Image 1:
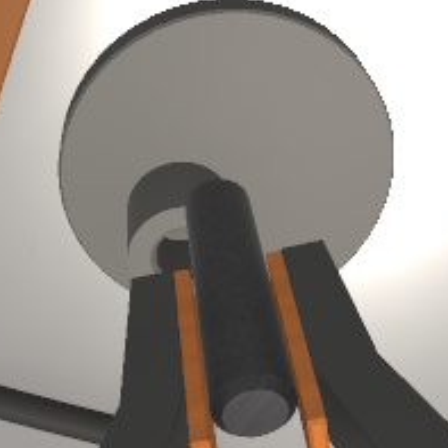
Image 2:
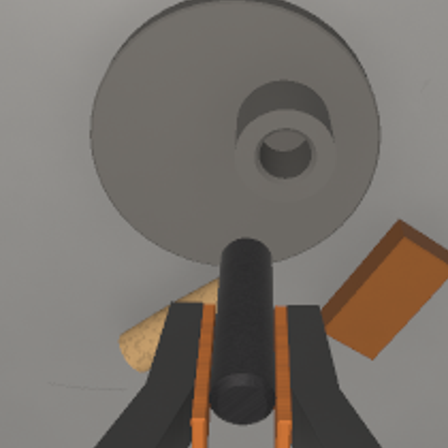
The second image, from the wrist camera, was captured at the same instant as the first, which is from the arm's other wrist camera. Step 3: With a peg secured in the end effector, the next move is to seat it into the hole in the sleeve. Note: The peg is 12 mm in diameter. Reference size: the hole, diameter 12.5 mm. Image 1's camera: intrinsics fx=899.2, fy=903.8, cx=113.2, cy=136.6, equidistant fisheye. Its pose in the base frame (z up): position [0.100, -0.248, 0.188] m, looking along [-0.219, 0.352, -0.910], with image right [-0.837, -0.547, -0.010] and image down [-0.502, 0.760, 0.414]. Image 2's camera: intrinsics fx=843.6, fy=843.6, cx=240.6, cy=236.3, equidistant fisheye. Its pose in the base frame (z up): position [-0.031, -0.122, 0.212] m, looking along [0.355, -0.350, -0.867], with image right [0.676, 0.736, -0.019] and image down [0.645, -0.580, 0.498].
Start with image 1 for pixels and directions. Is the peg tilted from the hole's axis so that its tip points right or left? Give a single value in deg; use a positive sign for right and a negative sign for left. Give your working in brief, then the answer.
Tip at [216, 203]
50 mm back along its center line: [251, 392]
If it were straight, that would be at [249, 381]
The difference has a component of 1.1 px right
At about 7.37 px/mm, that's 1.1 / 7.37 = 0.1 mm
Its rear end leans asin(0.1 / 50) = 0° that way
So: 0
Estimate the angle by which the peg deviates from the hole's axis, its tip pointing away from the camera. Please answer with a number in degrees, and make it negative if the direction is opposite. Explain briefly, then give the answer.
If it were straight, the peg would be seen about 29° from end-on
It's seen about 32° from end-on
Its rear end leans 32 - 29 = 3° away from the camera, so its tip points toward the camera
So: -3
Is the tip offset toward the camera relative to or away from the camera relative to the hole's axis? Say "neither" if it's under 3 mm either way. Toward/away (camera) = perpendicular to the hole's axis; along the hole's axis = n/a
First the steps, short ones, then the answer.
Image 1: tip at [216, 203], hole at [185, 258]
Image 2: tip at [246, 257], hole at [285, 157]
Let g be the gap along the axis, d the offset away from image 1's camera, and s the offset to the right in image 1
s ≈ 7.5 mm
In image 1 it looks -9.2 mm out along the axis: 0.54 g + 0.84 d - 0.03 s = -9.2
In image 2 it looks 22.7 mm out along the axis: 0.42 g - 0.9 d - 0.15 s = 22.7
Solving: g = 14.2 mm, d = -19.8 mm
So: Toward
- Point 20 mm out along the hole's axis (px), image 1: [192, 314]
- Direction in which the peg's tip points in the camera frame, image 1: [0.00, -0.45, 0.89]
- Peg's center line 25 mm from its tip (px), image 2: [244, 316]
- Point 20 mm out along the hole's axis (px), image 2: [288, 195]
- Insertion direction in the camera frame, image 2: [0.02, -0.50, 0.87]
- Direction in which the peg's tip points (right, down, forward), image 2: [0.02, -0.46, 0.89]
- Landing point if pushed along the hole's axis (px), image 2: [247, 227]
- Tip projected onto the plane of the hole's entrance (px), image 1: [210, 167]
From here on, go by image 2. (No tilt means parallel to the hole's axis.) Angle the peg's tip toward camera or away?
toward
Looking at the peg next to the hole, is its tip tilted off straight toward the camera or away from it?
Its tip is tilted off away from the camera.
